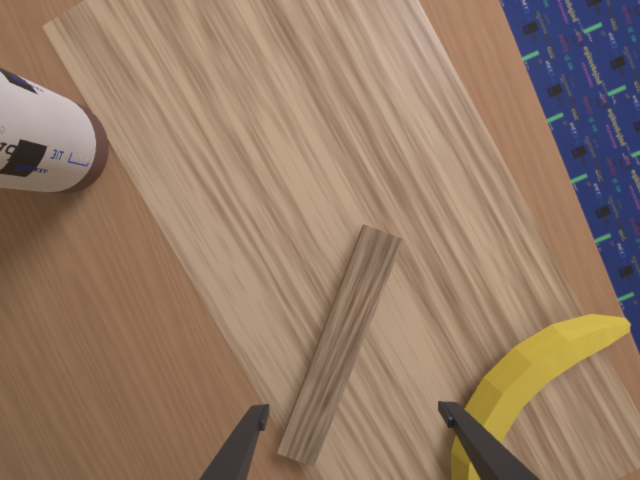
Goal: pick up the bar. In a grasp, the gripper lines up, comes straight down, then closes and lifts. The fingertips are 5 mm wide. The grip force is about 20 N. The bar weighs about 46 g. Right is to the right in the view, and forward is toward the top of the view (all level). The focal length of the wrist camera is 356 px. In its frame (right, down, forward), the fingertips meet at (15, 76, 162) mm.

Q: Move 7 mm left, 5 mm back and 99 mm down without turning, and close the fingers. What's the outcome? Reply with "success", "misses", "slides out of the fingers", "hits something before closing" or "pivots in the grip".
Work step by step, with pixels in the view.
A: Open fingertips: (282, 343) and (386, 341)
Their height above the table: 9 mm
Way in: clear.
The fingers overlap it by 6 mm from their tips.
Width at the pads: 32 mm
Once gripped, the pads press on it about 20° from head-on.
Weight: about 46 g
Center of mass: (338, 344), 3 mm horizontally from the middle of where it's gripped
The pads can hold that.
Answer: success

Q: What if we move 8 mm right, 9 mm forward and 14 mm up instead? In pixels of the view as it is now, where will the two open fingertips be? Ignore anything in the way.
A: (282, 405) and (467, 401)

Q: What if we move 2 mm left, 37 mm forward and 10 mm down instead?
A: (268, 321) and (428, 318)
